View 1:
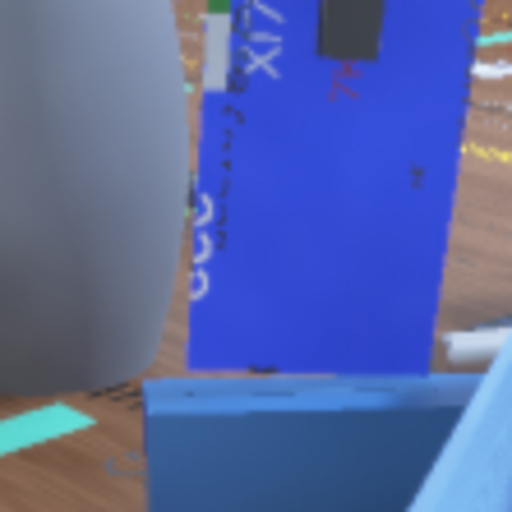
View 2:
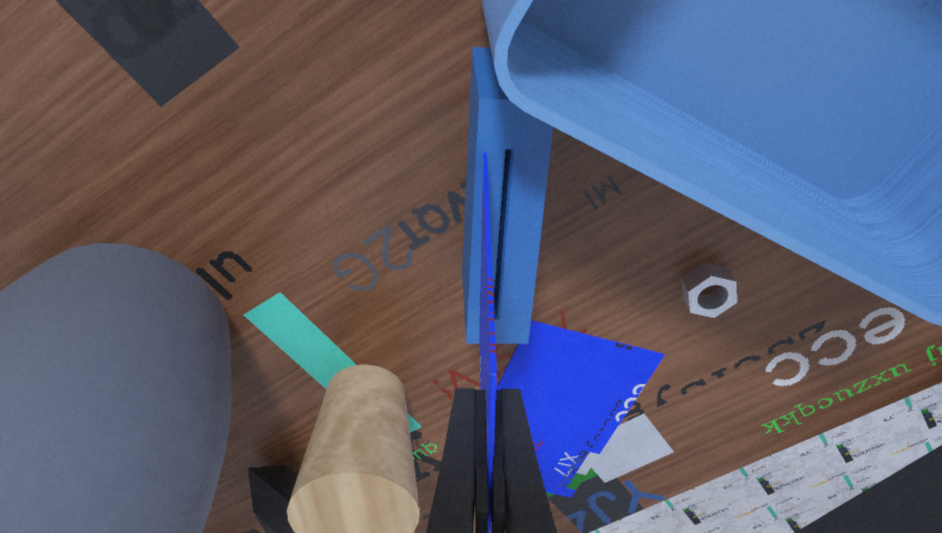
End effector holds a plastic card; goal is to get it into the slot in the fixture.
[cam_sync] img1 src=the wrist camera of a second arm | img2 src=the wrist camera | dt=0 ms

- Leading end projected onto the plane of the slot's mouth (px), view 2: (482, 242)
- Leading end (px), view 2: (482, 245)
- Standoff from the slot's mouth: 0.18 cm
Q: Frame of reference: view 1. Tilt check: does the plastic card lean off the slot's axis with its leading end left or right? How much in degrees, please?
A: 2.9 degrees left
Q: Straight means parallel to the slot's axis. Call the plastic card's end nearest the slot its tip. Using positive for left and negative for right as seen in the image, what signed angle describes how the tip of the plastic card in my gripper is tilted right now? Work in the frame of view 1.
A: 2.9°
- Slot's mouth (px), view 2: (501, 242)
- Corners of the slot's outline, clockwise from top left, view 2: (505, 154), (510, 154), (497, 318), (492, 318)
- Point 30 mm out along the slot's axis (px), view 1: (319, 252)
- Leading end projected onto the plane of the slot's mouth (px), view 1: (308, 381)
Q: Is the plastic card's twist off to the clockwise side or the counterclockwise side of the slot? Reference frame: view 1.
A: counterclockwise
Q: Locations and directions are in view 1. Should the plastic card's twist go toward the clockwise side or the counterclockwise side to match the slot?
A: clockwise
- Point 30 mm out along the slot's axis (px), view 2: (510, 311)
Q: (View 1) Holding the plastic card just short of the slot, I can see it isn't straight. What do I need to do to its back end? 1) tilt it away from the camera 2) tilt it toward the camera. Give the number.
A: 2
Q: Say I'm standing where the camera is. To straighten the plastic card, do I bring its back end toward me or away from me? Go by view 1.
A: Toward
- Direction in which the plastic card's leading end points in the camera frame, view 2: [0.00, -0.52, 0.85]
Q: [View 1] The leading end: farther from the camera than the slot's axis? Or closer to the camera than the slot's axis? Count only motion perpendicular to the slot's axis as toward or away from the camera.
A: Farther
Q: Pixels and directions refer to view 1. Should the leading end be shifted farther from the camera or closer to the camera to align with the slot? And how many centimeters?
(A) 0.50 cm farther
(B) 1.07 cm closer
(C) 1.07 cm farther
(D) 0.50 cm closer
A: D
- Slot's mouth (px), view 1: (312, 390)
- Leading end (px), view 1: (308, 373)
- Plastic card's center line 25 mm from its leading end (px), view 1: (320, 259)
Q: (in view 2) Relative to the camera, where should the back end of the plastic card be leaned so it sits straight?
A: Away from the camera
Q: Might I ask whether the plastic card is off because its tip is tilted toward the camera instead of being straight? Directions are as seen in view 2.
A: No
